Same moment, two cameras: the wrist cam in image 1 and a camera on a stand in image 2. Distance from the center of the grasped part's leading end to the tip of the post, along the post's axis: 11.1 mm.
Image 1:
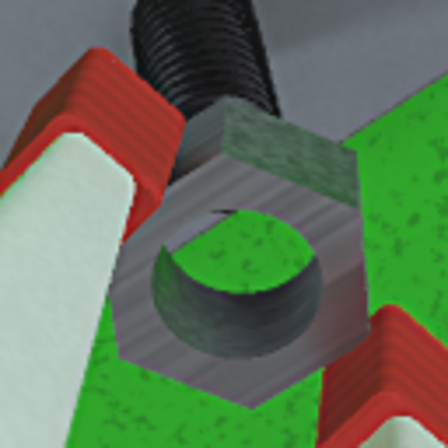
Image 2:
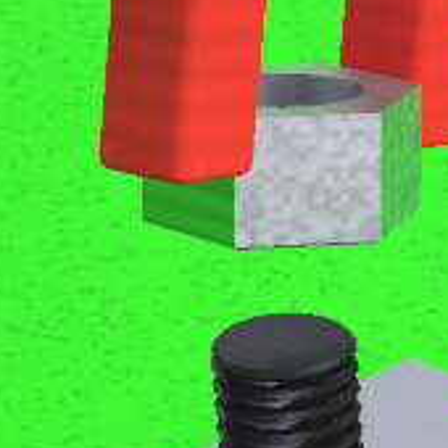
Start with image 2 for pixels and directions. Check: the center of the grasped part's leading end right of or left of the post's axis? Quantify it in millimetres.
Right, 1 mm
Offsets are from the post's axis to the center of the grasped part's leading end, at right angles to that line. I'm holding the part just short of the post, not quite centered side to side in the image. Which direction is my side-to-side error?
Rightward.
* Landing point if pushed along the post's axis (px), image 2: [291, 344]
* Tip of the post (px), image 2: [282, 340]
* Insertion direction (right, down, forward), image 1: [-0.18, -0.53, 0.83]
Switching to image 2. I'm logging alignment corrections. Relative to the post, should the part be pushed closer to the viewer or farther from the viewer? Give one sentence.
It should be pushed farther from the viewer.
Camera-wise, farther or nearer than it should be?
Nearer
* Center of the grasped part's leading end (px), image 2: [282, 216]
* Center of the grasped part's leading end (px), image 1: [241, 221]
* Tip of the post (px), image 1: [218, 157]
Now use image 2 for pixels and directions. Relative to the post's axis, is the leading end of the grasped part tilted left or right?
Left
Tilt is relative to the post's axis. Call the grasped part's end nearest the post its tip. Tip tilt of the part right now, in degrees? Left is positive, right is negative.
+4°
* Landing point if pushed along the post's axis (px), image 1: [227, 150]
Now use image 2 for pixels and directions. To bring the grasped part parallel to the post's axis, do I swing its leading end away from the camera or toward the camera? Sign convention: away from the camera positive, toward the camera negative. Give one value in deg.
+8
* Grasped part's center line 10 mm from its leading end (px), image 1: [237, 284]
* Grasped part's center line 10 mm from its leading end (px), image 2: [281, 92]
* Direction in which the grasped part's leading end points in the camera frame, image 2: [0.03, 0.98, 0.20]
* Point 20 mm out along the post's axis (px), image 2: [265, 108]
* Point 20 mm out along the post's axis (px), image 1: [243, 292]
